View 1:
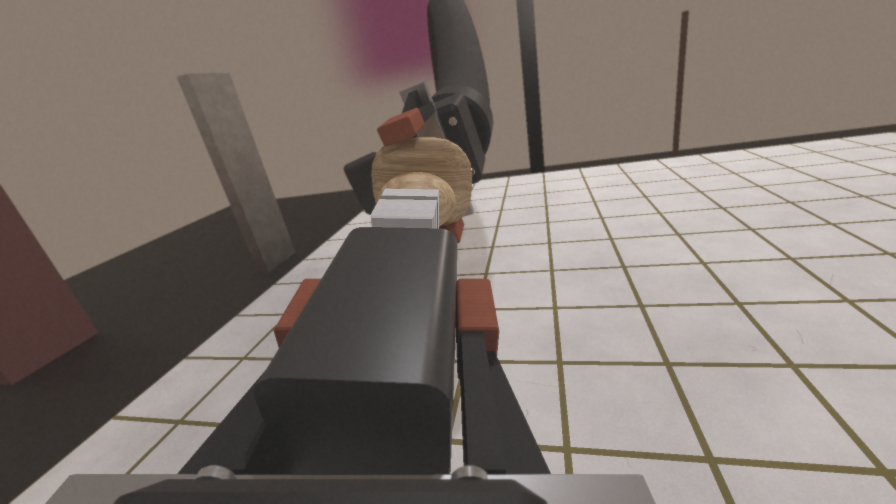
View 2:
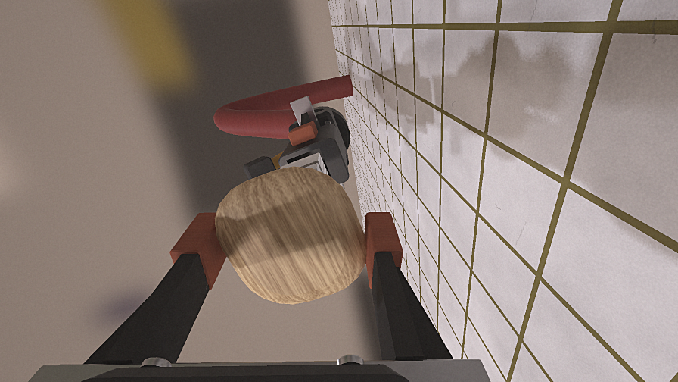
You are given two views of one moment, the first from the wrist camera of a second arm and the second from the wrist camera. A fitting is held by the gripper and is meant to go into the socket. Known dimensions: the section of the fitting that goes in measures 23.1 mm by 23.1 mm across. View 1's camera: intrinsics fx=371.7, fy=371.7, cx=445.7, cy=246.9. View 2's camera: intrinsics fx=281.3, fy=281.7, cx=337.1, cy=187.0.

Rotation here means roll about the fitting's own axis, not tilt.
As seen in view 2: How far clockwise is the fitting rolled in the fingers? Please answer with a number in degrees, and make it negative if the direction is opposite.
-21
